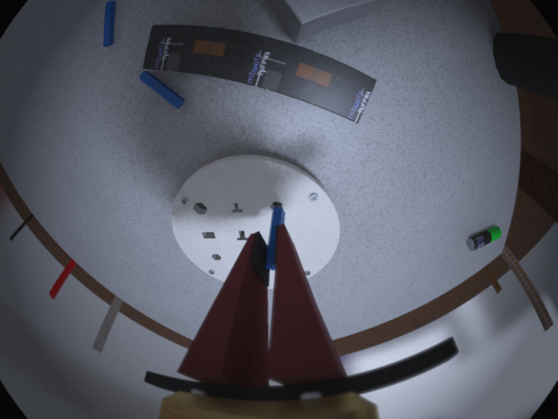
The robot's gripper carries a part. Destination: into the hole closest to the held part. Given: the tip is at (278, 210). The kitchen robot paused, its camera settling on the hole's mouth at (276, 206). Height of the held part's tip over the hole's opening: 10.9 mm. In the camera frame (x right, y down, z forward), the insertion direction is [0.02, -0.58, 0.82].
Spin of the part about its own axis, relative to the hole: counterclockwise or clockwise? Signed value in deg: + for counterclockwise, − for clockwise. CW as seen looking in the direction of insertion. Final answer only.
+19

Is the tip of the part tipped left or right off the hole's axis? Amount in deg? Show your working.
Tip at (278, 210)
30 mm back along its center line: (274, 250)
If it were straight, that would be at (277, 244)
The difference has a component of 2.9 px left
At about 1.89 px/mm, that's 2.9 / 1.89 = 1.5 mm
Its tail end leans asin(1.5 / 30) = 3° that way, so its tip points right
Answer: Right, 3°

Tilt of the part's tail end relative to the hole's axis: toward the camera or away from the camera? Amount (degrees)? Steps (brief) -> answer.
Tip at (278, 210)
30 mm back along its center line: (274, 250)
If it were straight, that would be at (277, 244)
The difference has a component of 6.9 px away from the camera
At about 1.31 px/mm, that's 6.9 / 1.31 = 5.3 mm
Its tail end leans asin(5.3 / 30) = 10° that way, so its tip points toward the camera
Answer: Away, 10°

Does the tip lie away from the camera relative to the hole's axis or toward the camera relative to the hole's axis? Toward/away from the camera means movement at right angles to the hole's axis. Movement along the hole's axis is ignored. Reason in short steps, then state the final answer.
Tip at (278, 210), hole at (276, 206)
Gap along the axis ≈ 10.9 mm
Pushed straight in, it lands at (278, 201)
Its miss has a component of 5.6 px toward the camera
Scale that way ≈ 1.22 px/mm
Offset = 5.6 / 1.22 = 4.6 mm
Answer: Toward

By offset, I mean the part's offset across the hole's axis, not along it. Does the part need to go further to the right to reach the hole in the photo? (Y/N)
N

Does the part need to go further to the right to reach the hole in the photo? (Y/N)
N
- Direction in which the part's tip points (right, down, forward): [0.08, -0.71, 0.70]
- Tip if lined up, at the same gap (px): (276, 216)
